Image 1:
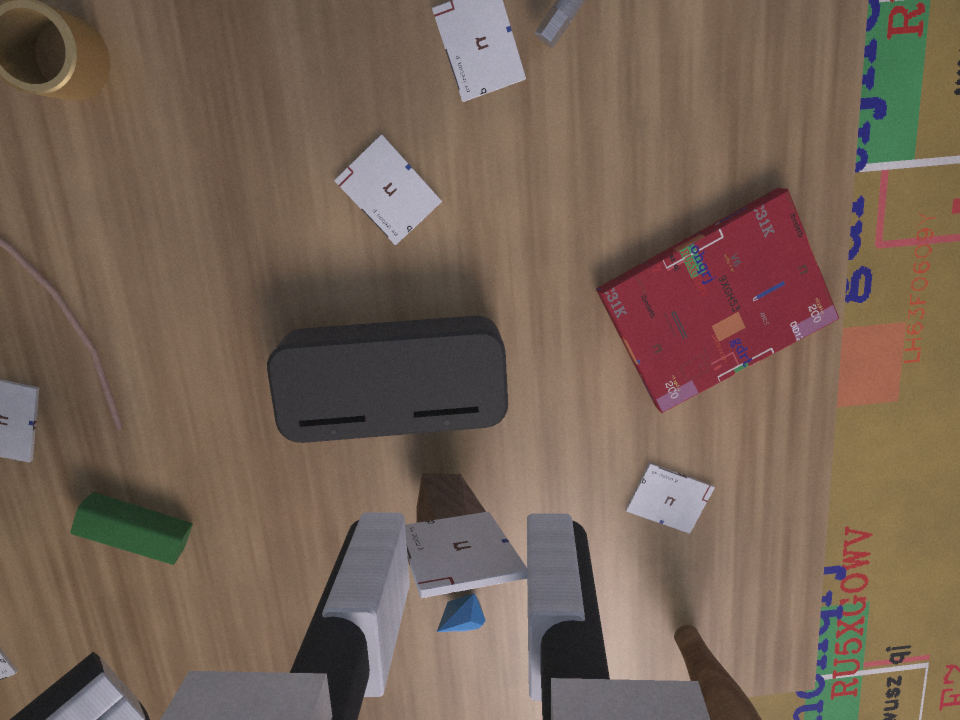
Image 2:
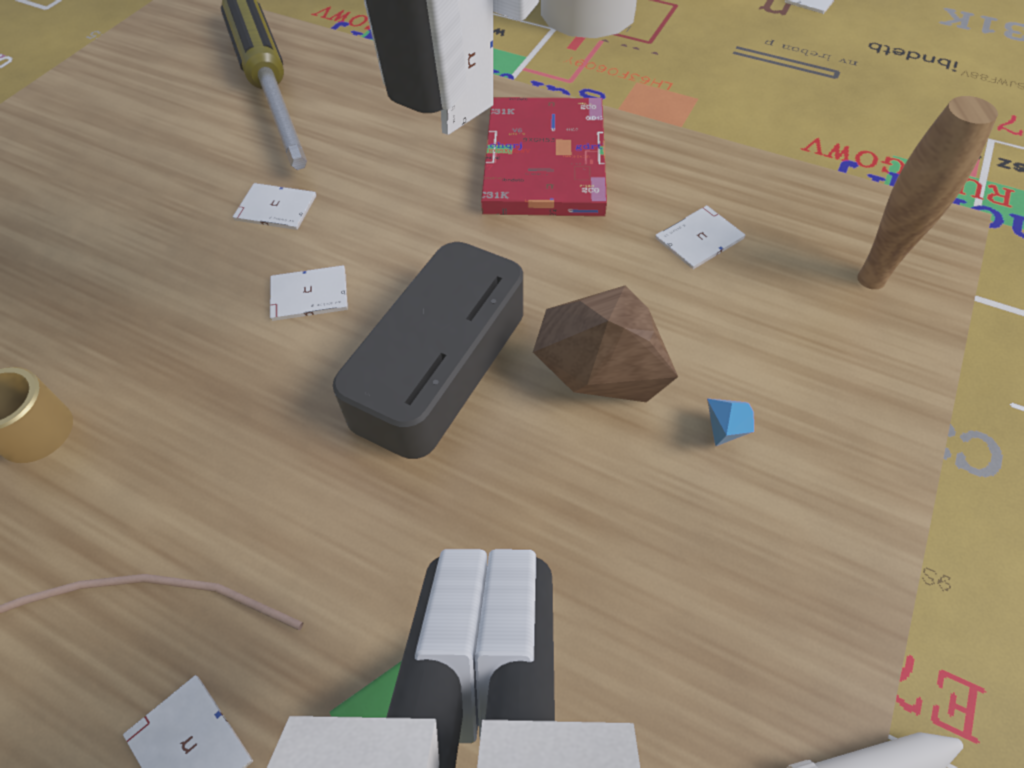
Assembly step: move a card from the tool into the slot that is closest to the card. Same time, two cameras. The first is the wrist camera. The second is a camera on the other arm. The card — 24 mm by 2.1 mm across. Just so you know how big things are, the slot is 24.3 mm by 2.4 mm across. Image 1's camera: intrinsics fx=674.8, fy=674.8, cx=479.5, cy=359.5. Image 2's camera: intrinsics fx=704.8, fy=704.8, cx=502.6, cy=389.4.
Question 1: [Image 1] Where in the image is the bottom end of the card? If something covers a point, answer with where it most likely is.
(444, 521)
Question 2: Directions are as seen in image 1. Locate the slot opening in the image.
(446, 412)
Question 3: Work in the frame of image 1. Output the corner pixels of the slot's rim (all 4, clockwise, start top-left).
(412, 411), (478, 406), (478, 412), (413, 417)
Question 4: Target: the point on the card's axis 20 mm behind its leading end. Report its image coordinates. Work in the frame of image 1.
(462, 558)
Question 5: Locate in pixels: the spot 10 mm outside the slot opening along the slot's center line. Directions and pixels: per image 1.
(446, 422)
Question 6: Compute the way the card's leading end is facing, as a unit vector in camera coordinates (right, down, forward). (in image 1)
[-0.26, -0.19, 0.95]
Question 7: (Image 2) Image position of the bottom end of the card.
(468, 119)
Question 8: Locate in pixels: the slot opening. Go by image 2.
(484, 298)
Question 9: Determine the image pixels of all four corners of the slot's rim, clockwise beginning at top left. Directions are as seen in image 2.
(497, 276), (502, 278), (471, 321), (465, 318)
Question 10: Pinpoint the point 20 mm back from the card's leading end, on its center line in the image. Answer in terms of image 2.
(466, 45)
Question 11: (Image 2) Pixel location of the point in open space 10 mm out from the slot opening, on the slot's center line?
(483, 280)
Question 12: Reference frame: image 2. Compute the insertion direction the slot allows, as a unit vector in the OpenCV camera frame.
[0.02, 0.56, 0.83]
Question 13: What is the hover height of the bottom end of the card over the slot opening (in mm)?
79.0
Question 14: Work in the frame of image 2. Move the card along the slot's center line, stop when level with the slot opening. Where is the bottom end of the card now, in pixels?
(481, 301)
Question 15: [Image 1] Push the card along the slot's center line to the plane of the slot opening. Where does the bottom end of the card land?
(440, 412)
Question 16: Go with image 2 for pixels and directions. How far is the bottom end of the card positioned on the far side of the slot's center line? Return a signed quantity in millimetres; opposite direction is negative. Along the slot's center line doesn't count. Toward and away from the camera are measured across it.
-1.5
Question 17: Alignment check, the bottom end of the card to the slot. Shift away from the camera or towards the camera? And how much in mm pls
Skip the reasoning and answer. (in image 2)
1.5 mm away
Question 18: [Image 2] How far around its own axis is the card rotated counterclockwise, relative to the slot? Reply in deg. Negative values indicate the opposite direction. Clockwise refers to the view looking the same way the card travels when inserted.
-2
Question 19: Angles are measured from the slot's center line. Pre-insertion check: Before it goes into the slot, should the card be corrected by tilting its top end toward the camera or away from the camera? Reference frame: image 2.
Its top end should be tilted 12° toward the camera.
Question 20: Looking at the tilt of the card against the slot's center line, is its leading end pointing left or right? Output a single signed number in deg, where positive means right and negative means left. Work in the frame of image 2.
-2
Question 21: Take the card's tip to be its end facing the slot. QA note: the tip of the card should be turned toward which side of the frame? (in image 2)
Right
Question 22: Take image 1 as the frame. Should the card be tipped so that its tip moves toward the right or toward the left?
Its tip should move toward the right.
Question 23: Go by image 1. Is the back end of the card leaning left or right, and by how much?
Right, 11°
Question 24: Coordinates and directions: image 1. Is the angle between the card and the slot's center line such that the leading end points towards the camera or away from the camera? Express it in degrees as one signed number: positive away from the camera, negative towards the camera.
5
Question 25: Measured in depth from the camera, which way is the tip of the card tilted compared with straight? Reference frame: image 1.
Away from the camera
